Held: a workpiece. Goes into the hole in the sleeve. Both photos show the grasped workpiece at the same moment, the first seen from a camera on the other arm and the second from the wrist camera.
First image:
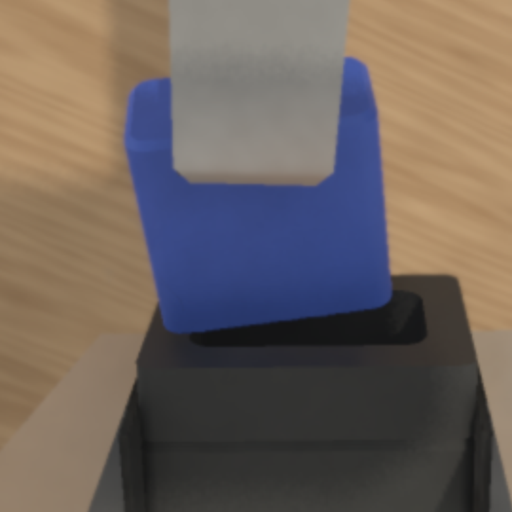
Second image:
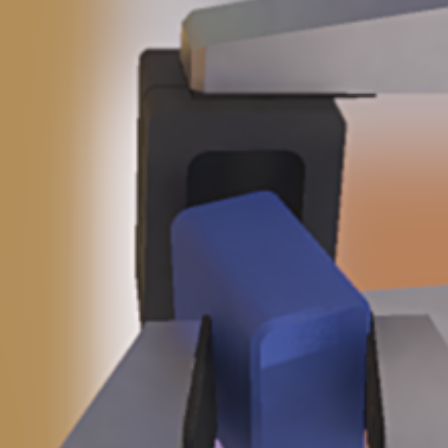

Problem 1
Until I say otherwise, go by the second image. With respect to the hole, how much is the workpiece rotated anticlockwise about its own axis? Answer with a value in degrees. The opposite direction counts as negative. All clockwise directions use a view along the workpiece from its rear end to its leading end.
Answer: 5
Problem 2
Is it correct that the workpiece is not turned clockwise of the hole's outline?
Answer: Yes
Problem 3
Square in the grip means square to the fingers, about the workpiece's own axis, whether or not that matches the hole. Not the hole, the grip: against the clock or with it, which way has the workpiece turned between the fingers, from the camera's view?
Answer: with
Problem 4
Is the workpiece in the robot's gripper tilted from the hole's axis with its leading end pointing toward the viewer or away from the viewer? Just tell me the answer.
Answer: Toward
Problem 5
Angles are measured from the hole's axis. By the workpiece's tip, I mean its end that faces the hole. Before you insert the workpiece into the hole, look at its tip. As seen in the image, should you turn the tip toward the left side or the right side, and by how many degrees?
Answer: The right side, 14 degrees
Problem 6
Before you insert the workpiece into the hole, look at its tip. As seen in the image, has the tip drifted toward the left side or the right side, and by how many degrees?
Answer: The left side, 14 degrees
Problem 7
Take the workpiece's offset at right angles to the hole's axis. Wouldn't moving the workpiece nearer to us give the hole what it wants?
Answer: Yes
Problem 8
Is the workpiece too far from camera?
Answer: Yes
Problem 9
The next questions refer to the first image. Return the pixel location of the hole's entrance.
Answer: [309, 317]
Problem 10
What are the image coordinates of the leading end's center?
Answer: [276, 286]
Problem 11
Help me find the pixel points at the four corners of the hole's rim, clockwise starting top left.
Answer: [201, 292], [420, 290], [429, 344], [185, 347]
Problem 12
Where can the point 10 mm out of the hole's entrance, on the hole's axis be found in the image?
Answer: [308, 237]
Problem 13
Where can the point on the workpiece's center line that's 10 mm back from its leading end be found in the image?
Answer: [266, 218]
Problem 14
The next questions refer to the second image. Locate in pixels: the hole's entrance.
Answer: [242, 246]
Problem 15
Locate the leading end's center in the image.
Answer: [225, 284]
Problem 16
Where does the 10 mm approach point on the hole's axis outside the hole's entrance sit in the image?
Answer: [252, 284]
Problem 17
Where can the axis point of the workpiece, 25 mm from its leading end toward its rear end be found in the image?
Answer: [309, 402]
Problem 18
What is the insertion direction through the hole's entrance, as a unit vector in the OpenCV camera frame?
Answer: [-0.20, -0.36, 0.91]
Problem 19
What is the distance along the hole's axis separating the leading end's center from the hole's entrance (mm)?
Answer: 3 mm
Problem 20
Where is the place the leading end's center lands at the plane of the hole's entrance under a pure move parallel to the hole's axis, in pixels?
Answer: [222, 273]
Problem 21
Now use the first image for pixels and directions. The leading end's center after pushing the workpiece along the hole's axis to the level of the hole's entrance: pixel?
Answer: [277, 308]
